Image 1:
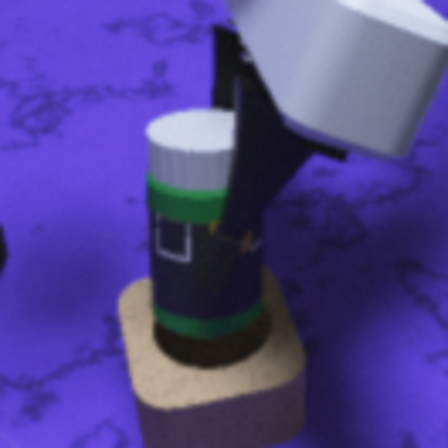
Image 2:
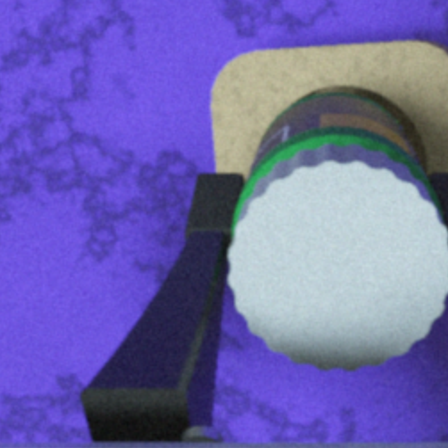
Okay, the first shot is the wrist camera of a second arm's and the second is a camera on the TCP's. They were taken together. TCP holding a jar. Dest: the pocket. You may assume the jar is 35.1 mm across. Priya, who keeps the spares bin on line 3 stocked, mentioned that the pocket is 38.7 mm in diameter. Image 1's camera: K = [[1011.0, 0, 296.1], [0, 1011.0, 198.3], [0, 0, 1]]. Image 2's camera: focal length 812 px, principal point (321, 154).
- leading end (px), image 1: (207, 310)
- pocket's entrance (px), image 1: (212, 325)
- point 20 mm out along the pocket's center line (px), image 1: (208, 279)
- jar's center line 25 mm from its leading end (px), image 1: (206, 241)
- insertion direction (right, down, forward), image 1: [0.01, 0.79, 0.61]
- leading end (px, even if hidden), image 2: (334, 168)
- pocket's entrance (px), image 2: (343, 168)
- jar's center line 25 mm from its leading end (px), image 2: (336, 200)
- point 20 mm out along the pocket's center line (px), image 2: (325, 184)
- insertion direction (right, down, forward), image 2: [0.21, -0.15, 0.97]
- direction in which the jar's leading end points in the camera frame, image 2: [0.00, -0.23, 0.97]
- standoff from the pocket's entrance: 0.007 m
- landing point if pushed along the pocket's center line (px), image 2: (340, 163)
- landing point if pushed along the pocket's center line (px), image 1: (208, 327)
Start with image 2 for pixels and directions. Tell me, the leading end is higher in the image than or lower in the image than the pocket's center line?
higher
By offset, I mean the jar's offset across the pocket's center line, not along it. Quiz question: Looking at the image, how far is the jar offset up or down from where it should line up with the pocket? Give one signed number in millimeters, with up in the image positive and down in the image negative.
+1 mm
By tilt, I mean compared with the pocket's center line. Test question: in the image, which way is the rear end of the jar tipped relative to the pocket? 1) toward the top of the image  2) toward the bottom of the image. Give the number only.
2
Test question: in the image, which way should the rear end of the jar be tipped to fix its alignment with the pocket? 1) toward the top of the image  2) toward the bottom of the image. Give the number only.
1
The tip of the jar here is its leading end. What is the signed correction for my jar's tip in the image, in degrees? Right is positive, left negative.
12°
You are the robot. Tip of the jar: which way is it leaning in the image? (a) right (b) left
b
